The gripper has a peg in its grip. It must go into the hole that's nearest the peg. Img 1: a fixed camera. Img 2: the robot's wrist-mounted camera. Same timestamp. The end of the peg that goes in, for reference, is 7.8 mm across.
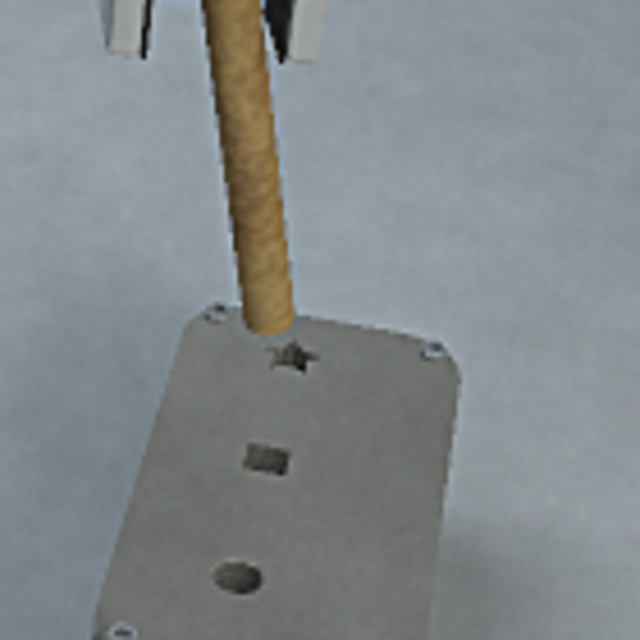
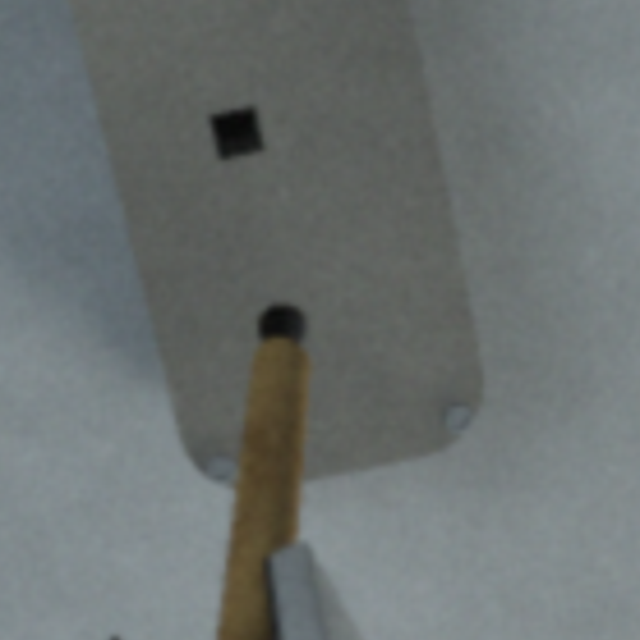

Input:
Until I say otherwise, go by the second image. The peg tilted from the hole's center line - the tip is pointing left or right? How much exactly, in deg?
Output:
6° right
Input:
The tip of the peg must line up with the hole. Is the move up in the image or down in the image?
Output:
down
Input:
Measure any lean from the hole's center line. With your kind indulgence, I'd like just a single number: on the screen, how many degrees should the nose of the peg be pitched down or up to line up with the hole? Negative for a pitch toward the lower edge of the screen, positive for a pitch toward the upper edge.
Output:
-18°
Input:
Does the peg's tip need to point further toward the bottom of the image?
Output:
Yes
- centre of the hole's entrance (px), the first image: [238, 575]
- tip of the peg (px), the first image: [269, 316]
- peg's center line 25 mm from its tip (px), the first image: [254, 197]
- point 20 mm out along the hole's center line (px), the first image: [253, 476]
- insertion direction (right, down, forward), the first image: [-0.07, 0.80, 0.59]
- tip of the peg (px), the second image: [281, 363]
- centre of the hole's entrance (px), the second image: [282, 327]
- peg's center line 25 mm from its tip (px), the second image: [270, 470]
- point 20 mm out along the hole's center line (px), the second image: [289, 356]
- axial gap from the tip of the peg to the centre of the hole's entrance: 46 mm
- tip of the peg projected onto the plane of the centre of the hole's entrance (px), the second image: [264, 296]
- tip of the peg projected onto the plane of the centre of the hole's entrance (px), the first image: [233, 552]
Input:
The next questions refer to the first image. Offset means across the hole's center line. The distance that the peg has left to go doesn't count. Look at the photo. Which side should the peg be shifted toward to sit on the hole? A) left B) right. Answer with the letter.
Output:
B
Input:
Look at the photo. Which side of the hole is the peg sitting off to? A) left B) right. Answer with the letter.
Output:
A
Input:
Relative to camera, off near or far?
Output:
Far
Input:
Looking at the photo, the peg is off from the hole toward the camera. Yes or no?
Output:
No
